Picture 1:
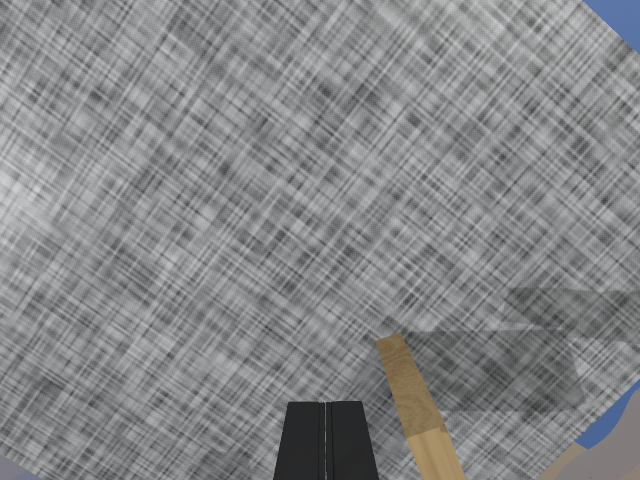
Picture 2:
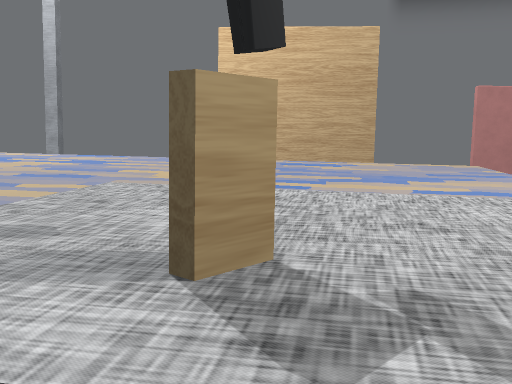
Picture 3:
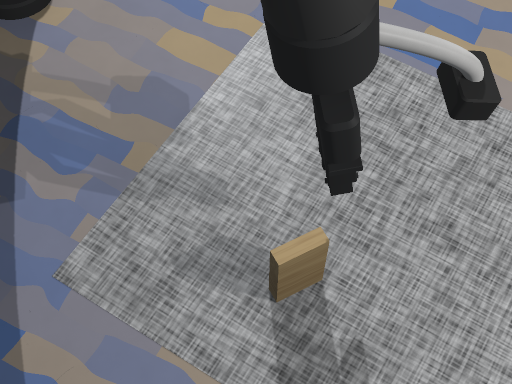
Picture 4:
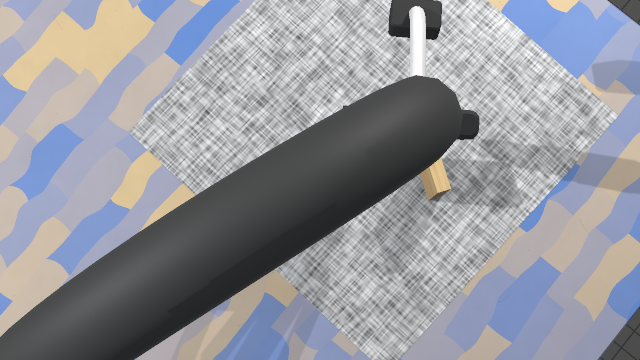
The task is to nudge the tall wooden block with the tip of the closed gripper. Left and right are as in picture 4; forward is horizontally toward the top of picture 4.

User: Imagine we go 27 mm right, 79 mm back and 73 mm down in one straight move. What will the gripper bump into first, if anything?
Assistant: The tall wooden block
